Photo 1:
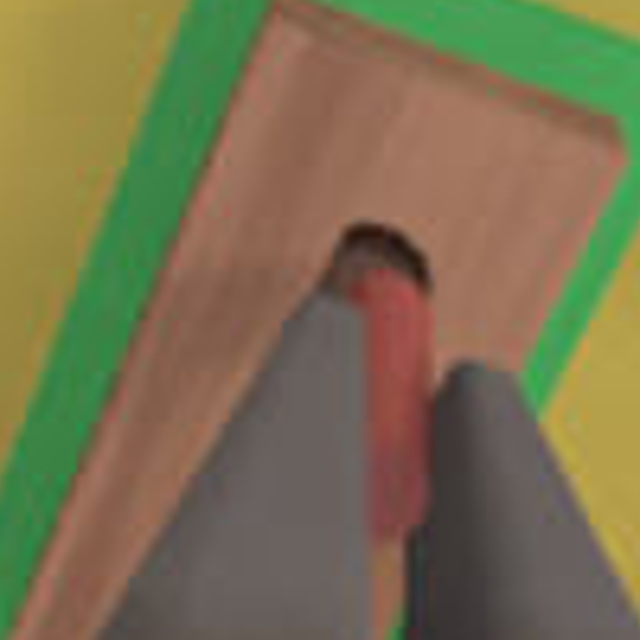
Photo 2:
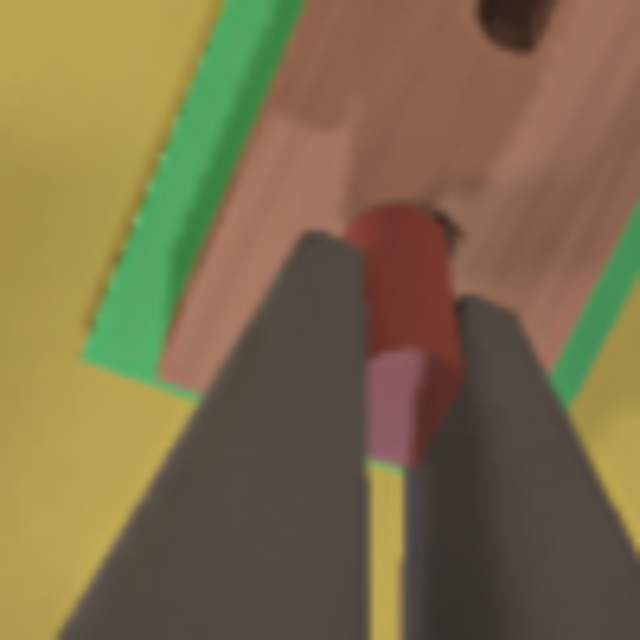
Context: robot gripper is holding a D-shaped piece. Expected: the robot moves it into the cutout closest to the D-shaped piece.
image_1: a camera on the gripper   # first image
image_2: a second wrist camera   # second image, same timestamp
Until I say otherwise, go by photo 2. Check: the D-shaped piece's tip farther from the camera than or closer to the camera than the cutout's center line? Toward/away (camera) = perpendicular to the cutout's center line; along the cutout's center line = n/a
closer
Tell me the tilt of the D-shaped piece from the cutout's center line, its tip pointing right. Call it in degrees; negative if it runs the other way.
-2
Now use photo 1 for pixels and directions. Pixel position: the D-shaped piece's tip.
(375, 321)
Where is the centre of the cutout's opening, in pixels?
(364, 284)
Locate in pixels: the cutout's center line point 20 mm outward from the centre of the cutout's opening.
(361, 387)
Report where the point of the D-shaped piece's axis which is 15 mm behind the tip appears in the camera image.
(369, 404)
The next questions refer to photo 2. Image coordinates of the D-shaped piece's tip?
(394, 256)
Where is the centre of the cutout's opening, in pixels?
(405, 260)
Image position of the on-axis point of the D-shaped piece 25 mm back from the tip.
(405, 388)
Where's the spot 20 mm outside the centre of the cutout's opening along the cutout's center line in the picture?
(408, 365)
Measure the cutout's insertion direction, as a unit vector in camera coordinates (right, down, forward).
[0.00, -0.36, 0.93]
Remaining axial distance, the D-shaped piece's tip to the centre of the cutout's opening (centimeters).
0.4 cm
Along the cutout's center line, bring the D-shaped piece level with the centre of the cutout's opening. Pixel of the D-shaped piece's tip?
(394, 240)
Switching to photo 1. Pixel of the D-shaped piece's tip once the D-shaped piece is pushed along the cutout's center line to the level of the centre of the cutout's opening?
(375, 304)
